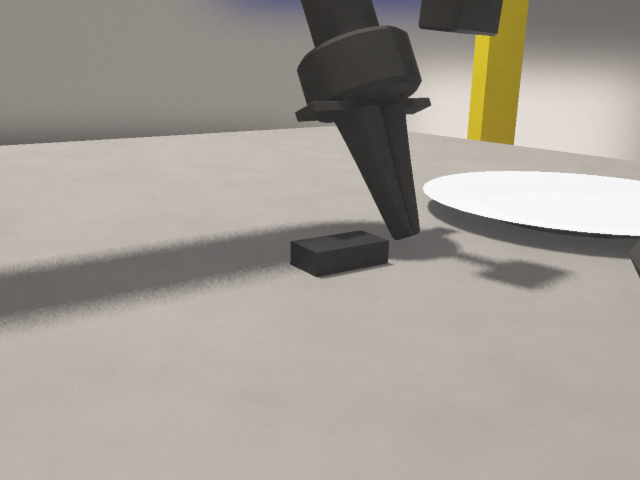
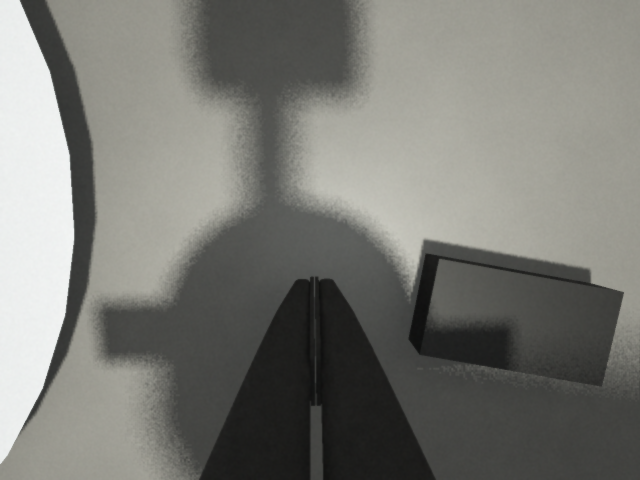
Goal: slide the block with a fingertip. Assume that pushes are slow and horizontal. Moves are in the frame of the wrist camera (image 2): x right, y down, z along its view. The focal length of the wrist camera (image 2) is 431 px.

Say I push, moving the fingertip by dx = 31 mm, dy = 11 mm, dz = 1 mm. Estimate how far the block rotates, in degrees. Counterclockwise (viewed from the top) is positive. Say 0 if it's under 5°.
15
